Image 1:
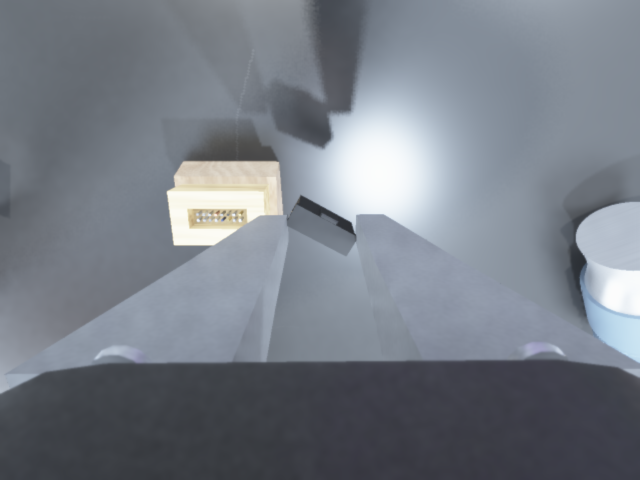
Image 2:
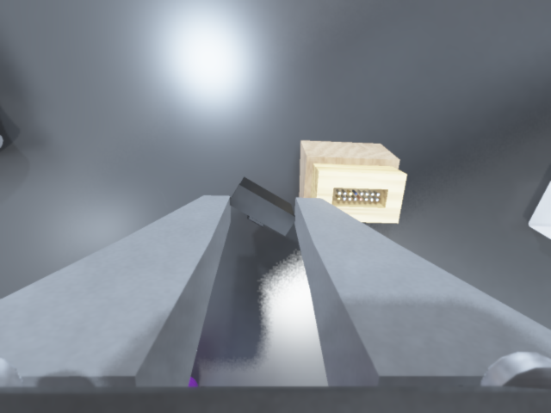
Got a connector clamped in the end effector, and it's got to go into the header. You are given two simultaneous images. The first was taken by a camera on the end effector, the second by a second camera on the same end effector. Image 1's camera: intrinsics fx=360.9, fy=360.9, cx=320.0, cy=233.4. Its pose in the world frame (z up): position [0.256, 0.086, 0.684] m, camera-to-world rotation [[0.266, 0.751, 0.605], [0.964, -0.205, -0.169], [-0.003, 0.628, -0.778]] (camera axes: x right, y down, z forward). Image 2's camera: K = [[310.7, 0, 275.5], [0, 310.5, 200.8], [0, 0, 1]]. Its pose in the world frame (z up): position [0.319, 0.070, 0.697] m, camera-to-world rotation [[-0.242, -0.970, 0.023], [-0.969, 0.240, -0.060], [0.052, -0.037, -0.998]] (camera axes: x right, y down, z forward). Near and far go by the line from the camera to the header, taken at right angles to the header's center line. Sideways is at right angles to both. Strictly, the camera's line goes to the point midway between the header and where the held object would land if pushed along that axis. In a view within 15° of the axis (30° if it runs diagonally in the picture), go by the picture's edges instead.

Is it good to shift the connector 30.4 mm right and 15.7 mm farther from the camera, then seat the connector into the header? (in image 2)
Not yet. Turn the connector 29° counterclockwise, as seen from its tail end. Then make that move, and slide it straight in.
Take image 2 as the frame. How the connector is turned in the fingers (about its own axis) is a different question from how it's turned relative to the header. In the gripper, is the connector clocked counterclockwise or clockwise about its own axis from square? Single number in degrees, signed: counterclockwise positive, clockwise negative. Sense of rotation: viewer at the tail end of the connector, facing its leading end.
-30
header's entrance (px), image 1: (217, 218)
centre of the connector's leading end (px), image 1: (321, 216)
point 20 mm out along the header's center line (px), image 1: (198, 238)
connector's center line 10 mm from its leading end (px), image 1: (321, 226)
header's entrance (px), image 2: (359, 198)
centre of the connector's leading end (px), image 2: (263, 198)
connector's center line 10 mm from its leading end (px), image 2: (262, 206)
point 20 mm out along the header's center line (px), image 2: (379, 218)
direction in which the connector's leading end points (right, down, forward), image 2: [-0.03, -0.29, 0.96]
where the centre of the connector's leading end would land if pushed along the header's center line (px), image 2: (263, 197)
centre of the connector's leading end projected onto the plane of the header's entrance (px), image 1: (321, 216)
